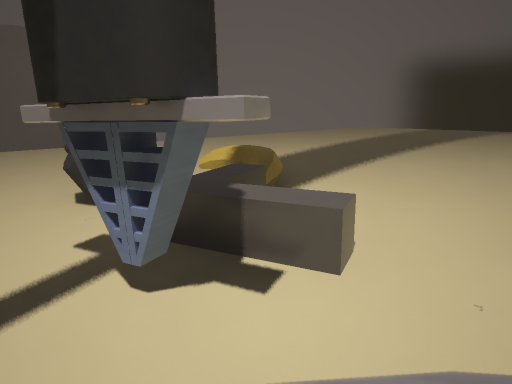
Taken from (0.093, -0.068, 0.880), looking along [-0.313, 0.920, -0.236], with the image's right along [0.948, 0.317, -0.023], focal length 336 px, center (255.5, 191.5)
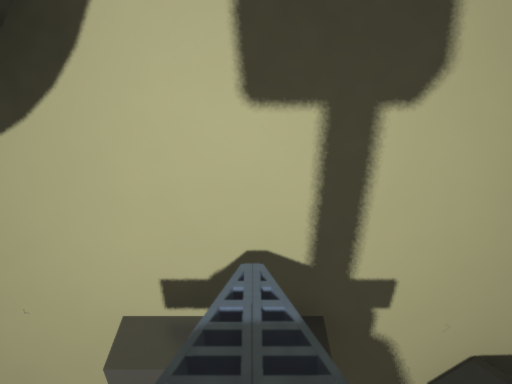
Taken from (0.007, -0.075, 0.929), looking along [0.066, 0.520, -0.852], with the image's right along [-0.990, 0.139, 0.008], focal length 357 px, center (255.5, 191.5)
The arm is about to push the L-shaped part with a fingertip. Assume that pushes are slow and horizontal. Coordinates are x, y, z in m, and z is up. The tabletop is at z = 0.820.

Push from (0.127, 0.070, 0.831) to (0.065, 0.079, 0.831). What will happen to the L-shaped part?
It slides along with almost no turn.
